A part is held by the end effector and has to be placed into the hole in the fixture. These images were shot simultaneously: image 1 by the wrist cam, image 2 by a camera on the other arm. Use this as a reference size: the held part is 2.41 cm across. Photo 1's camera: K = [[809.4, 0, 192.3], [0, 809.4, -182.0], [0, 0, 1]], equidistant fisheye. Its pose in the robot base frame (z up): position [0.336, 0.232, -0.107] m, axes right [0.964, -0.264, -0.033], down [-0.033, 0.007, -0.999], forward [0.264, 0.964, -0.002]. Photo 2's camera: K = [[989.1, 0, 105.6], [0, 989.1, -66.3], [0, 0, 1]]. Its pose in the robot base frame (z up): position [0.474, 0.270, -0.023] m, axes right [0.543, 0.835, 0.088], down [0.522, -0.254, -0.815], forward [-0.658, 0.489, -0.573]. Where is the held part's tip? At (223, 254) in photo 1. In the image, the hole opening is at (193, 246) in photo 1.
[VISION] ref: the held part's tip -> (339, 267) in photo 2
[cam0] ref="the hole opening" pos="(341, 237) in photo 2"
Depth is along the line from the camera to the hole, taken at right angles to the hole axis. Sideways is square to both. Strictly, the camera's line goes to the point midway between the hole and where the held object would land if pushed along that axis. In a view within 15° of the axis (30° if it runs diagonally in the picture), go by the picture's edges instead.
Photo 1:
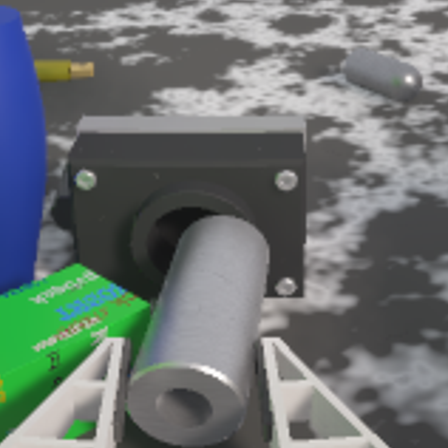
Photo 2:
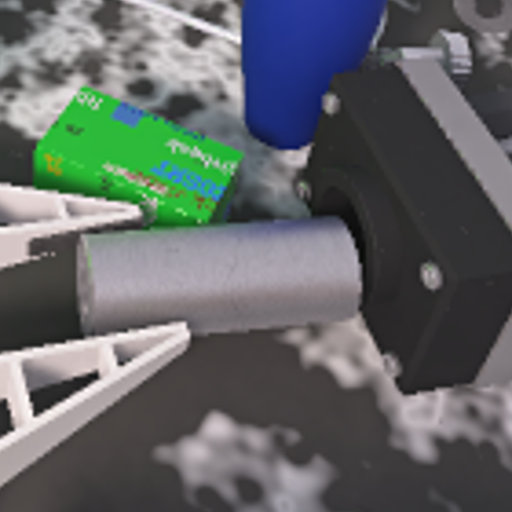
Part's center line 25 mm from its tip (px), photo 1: (210, 306)
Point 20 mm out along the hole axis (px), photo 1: (187, 286)
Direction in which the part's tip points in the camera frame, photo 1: [0.15, -0.01, 0.99]
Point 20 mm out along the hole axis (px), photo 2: (266, 249)
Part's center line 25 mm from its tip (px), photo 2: (240, 275)
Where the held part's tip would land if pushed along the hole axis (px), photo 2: (355, 264)
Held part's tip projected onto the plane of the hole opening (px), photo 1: (223, 246)

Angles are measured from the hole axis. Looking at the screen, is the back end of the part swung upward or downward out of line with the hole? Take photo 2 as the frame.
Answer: upward

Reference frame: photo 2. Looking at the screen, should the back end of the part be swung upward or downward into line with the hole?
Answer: downward

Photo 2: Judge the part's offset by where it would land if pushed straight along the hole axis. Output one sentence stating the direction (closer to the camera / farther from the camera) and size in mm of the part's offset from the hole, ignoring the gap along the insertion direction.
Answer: The part is 5 mm closer to the camera.

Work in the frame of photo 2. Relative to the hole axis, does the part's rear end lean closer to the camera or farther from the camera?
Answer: Farther

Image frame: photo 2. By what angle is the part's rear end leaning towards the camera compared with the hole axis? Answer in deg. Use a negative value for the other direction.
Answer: -3

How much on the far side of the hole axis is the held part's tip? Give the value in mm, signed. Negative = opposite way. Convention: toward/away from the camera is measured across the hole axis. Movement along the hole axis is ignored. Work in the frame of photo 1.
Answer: -1
